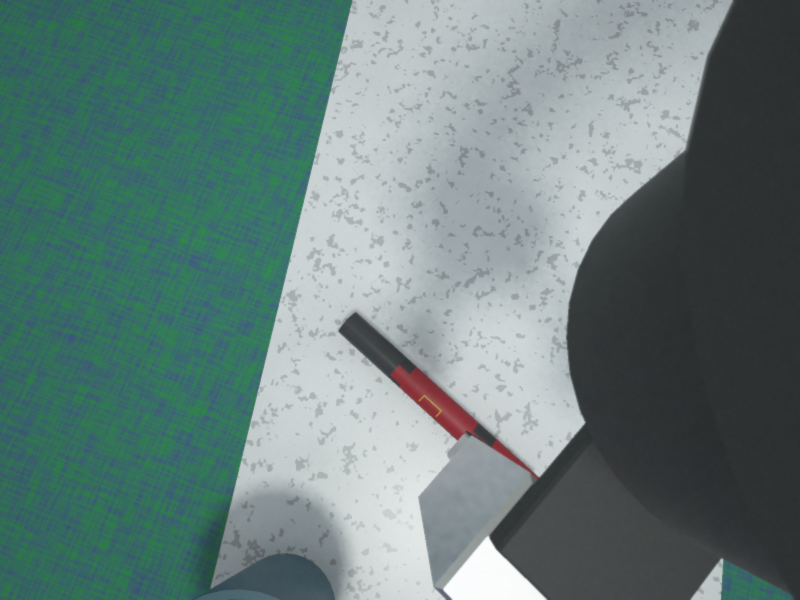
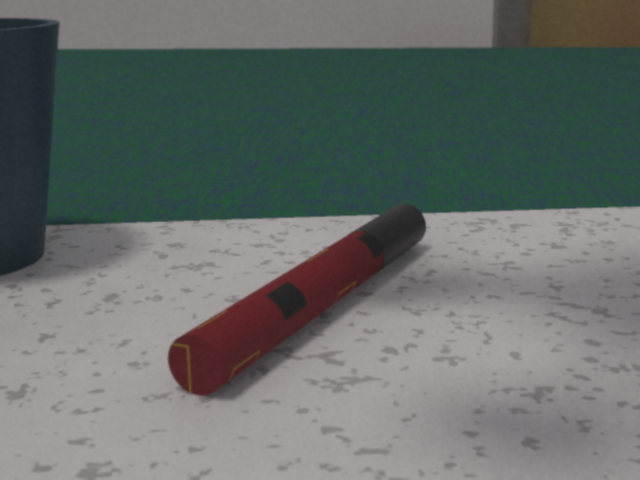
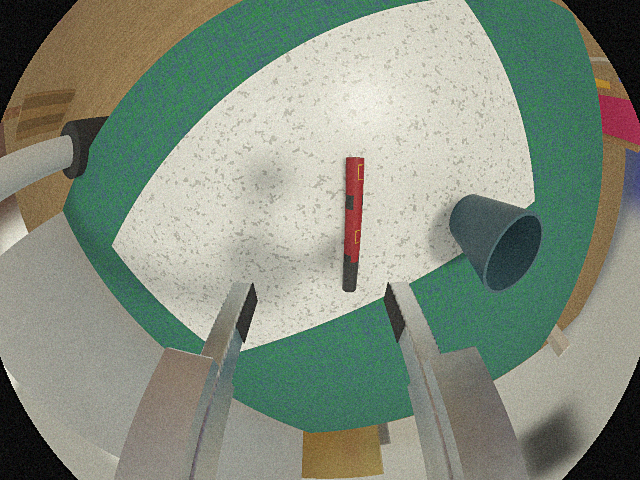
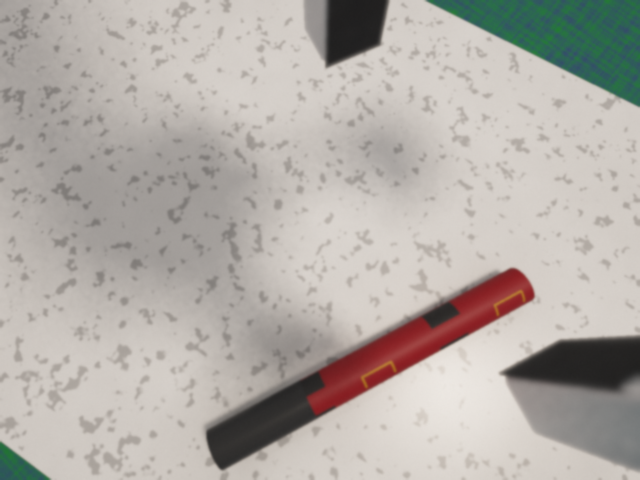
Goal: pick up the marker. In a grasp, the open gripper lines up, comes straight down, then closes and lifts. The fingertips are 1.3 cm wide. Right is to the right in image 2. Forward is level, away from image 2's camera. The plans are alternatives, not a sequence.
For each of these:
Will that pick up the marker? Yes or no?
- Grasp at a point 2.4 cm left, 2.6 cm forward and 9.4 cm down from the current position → No
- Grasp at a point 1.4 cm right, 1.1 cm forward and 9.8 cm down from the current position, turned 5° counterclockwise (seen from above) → No
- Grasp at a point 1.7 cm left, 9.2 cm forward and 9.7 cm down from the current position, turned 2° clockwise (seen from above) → No
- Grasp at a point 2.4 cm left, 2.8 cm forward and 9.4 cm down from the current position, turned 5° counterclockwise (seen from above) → No
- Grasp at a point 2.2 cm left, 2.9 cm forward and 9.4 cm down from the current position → No
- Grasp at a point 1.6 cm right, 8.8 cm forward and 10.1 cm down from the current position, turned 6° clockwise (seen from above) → Yes
